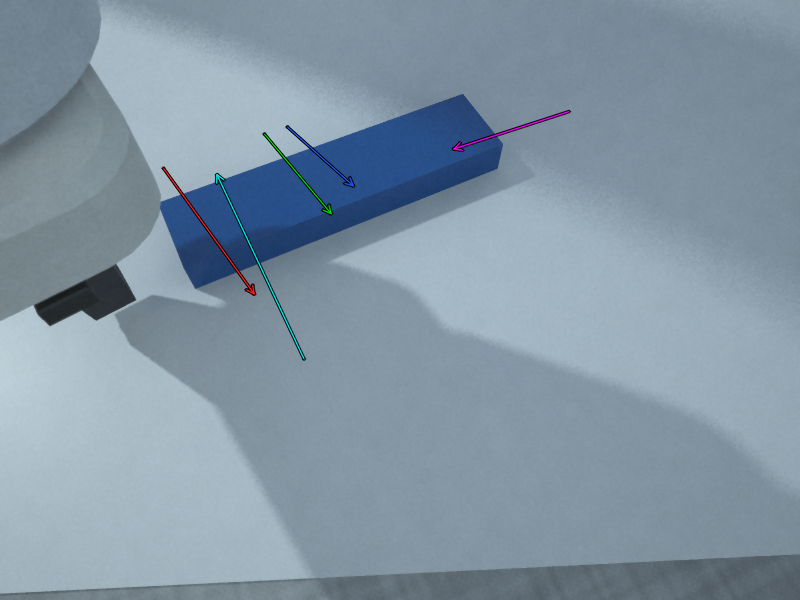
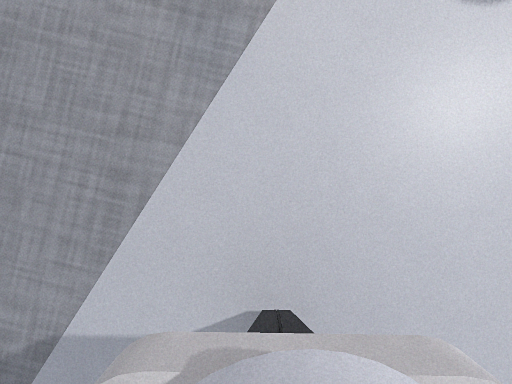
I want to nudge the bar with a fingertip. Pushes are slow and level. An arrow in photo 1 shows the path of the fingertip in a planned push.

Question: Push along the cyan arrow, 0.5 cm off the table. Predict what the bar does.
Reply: It slides, and turns clockwise by about 40° (seen from above).
